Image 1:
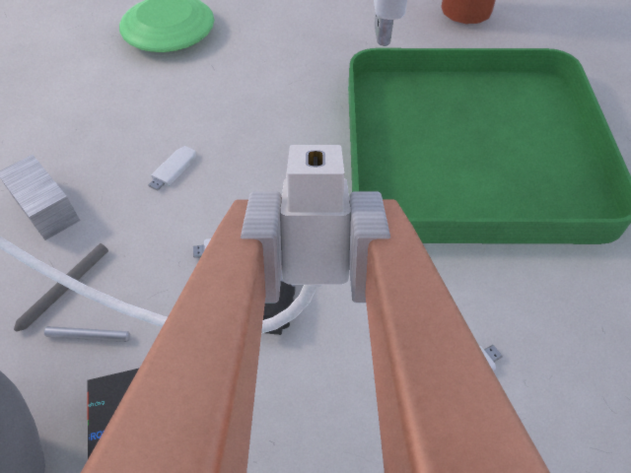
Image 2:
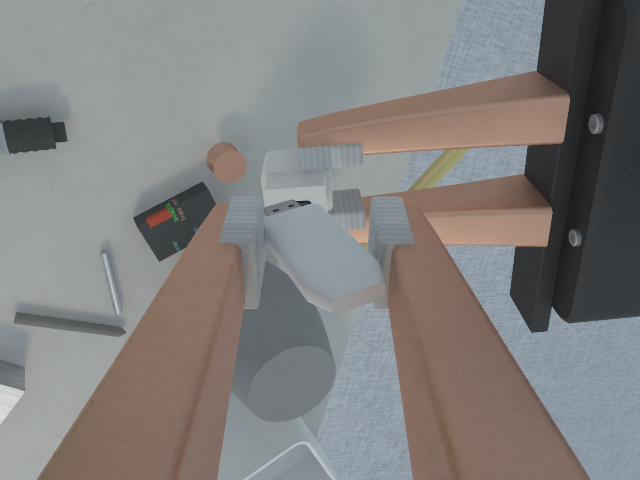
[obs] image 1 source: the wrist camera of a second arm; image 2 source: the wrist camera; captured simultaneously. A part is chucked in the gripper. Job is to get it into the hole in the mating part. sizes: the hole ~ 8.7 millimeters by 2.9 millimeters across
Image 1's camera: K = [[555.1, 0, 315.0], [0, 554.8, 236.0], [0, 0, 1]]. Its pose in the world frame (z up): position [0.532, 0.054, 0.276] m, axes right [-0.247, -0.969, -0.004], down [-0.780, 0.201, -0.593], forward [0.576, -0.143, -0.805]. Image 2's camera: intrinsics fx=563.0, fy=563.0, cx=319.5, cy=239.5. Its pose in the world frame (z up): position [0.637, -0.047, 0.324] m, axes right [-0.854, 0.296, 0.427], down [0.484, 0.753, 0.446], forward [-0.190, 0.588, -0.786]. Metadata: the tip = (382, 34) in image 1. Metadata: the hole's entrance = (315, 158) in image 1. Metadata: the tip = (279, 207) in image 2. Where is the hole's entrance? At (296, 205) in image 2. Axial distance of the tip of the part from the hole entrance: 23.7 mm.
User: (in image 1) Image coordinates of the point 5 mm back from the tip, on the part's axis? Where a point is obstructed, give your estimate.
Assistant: (385, 8)
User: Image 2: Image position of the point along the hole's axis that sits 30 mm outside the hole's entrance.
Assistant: (291, 267)
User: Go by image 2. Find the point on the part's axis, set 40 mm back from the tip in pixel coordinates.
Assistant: (358, 297)
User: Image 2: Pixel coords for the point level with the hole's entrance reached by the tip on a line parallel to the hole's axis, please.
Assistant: (284, 165)
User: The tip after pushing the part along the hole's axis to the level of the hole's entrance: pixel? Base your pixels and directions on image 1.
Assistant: (375, 155)
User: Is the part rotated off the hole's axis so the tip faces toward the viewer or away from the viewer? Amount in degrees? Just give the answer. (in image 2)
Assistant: away, 6.1°
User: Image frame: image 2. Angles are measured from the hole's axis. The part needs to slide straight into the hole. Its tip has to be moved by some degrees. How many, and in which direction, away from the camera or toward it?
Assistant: 6.1 degrees, toward the camera.
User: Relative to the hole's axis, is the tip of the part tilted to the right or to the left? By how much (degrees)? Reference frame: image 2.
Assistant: left, 22.5°
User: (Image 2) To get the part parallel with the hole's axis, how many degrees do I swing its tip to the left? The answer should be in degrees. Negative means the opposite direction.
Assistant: -22.5
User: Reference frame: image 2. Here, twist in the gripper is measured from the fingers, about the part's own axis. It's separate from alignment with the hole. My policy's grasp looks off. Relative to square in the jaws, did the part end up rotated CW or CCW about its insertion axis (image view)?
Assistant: CCW
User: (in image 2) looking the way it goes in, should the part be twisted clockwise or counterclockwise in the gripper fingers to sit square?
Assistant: clockwise
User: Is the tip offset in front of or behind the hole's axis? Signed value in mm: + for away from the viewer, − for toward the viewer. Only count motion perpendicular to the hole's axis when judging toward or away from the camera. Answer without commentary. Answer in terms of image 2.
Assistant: -11.8
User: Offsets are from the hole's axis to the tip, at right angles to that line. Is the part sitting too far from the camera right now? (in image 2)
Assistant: No
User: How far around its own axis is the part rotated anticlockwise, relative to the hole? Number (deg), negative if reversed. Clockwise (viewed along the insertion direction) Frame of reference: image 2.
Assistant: 1.4
